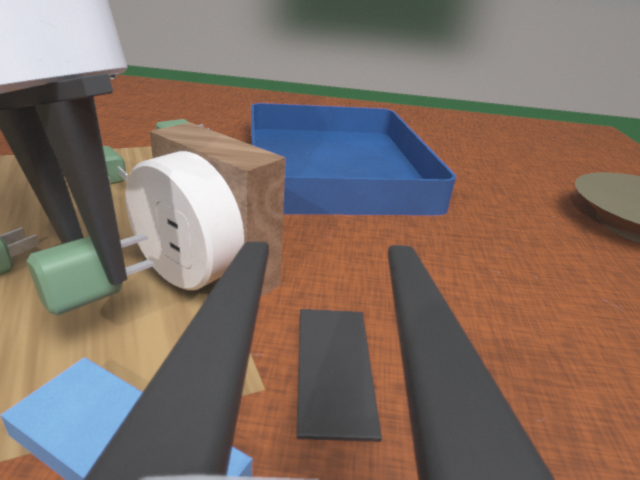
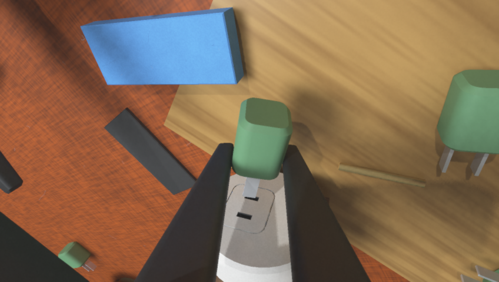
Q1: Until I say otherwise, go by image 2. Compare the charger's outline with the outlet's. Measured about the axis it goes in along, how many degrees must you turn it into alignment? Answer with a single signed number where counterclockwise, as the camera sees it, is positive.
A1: -16 degrees

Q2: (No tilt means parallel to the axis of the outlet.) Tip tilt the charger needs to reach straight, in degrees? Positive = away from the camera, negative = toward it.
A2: -2°

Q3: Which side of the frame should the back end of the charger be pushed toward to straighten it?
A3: Left

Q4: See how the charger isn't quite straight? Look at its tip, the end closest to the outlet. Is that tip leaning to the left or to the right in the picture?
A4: Left

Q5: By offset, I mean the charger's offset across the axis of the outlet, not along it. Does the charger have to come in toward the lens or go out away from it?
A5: in

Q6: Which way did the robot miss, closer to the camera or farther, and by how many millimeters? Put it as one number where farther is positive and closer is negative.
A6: +2 mm
